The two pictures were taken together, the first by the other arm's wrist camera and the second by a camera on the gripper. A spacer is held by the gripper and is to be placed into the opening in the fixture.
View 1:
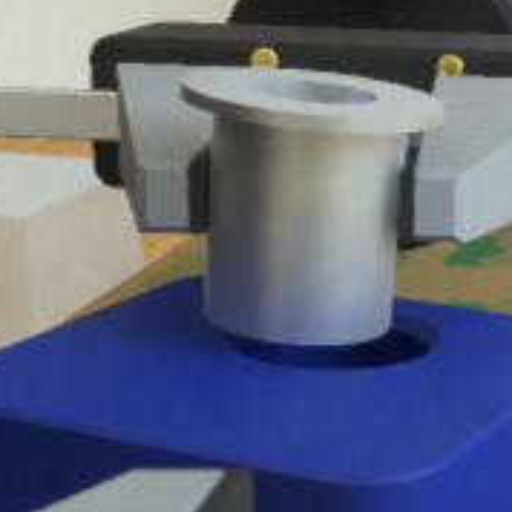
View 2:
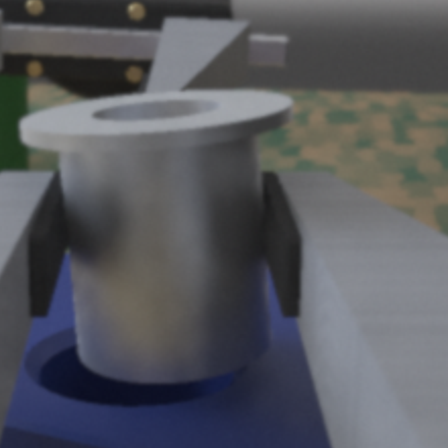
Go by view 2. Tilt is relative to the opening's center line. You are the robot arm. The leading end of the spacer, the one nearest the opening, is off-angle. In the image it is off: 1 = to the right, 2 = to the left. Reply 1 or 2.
1
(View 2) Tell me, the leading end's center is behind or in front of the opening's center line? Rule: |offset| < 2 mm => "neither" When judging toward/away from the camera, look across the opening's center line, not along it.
neither
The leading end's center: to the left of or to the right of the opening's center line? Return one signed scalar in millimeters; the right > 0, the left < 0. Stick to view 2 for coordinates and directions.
5.1
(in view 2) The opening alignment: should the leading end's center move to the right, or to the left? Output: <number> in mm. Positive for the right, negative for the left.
-5.1
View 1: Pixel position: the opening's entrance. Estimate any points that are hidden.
(334, 336)
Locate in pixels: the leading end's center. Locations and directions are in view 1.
(297, 316)
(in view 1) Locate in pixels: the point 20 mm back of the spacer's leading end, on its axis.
(307, 173)
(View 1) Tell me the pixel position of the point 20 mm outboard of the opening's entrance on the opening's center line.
(334, 193)
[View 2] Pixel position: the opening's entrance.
(136, 357)
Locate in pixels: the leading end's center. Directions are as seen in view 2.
(175, 341)
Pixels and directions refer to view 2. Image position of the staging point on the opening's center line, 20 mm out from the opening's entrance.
(135, 211)
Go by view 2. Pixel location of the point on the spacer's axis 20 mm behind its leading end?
(163, 194)
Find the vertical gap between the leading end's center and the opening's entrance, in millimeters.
2.5
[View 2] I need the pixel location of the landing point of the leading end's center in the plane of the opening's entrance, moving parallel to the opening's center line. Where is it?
(175, 359)
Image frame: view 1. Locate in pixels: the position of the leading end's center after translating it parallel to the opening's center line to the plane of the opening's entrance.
(297, 333)
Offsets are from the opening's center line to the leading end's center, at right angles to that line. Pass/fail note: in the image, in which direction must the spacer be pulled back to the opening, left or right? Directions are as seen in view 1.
Right
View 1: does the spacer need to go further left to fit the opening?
no
